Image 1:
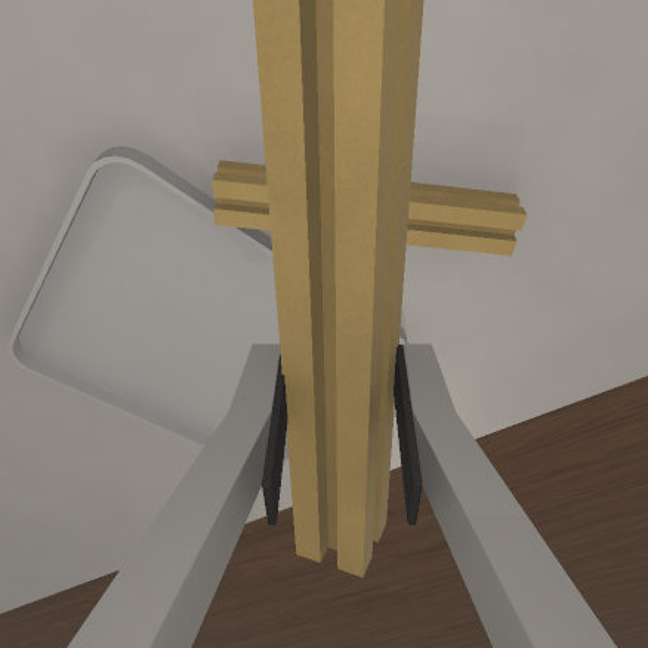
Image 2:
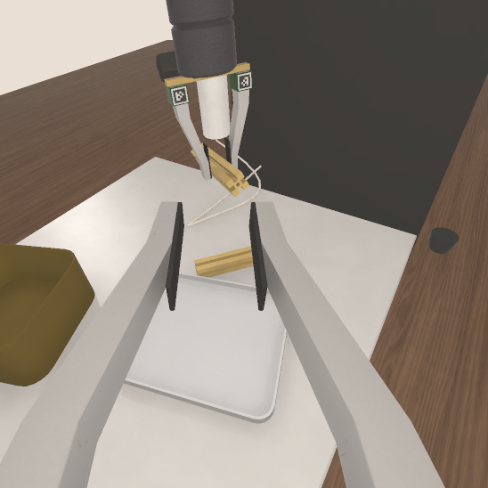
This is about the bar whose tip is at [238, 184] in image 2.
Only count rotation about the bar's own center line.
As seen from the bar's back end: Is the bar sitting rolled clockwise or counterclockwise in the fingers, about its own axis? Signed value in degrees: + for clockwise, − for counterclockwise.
22
